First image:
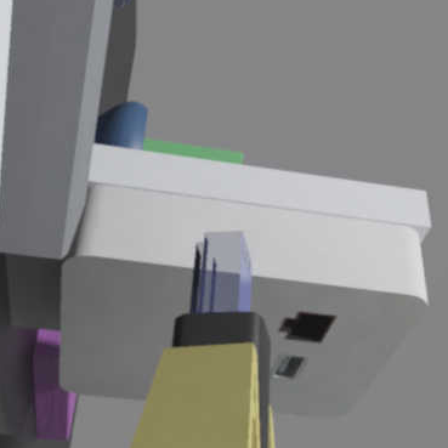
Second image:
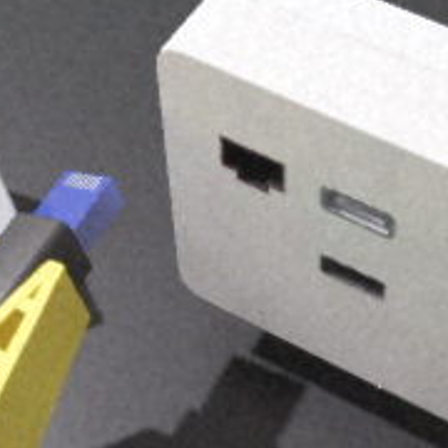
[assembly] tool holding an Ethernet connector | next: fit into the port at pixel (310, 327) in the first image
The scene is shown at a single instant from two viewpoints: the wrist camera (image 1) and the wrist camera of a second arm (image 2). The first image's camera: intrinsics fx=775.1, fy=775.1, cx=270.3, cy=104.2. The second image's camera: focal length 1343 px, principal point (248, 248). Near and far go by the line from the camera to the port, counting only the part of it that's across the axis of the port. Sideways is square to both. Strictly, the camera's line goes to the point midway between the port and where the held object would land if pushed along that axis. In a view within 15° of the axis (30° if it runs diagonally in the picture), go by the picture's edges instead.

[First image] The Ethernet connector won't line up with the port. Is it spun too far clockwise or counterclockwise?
It's spun 19° too far counterclockwise.

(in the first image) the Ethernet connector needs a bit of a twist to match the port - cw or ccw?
cw

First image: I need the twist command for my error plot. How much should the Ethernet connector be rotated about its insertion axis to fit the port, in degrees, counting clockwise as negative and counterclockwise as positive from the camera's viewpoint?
-19°

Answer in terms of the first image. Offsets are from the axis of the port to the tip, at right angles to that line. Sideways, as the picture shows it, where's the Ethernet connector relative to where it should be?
Too far left

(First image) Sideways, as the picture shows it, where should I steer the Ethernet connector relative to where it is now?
Further right

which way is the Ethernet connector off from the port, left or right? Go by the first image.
left

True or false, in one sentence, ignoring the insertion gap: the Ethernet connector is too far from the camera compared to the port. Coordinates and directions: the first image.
False, it is not too far from the camera.

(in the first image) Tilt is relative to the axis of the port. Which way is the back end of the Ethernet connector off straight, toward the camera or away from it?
Away from the camera, by 4°.
